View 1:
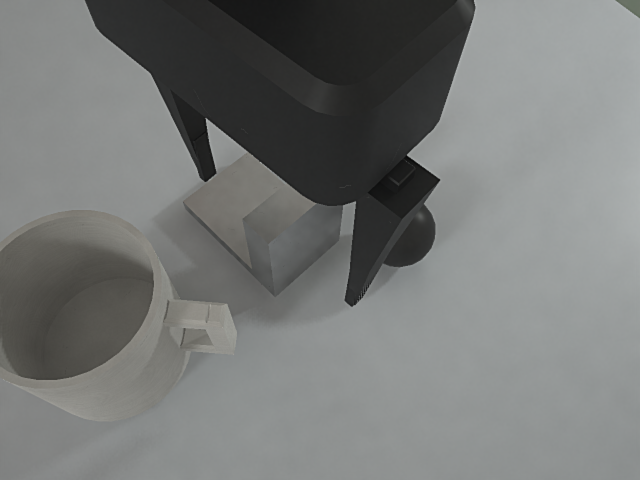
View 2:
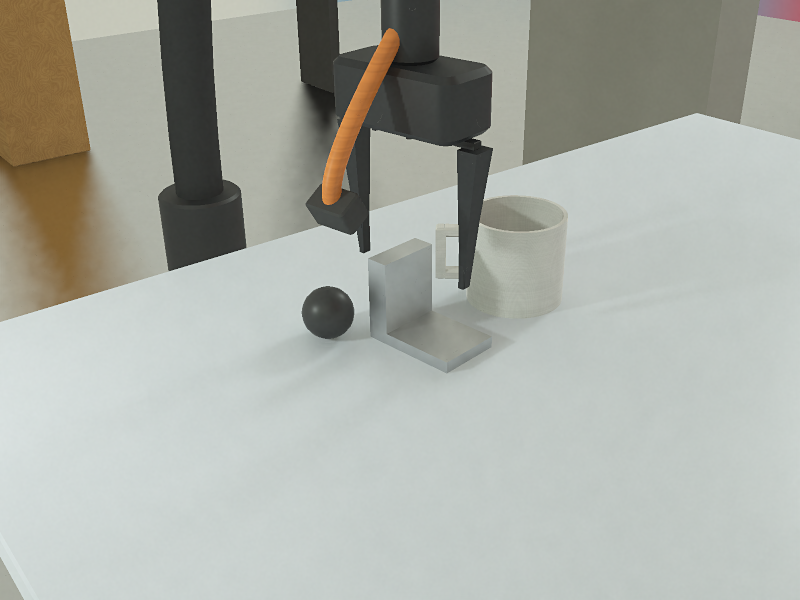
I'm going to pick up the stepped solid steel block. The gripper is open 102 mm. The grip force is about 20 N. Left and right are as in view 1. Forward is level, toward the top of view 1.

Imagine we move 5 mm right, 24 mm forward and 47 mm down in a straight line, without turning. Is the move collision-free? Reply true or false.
false
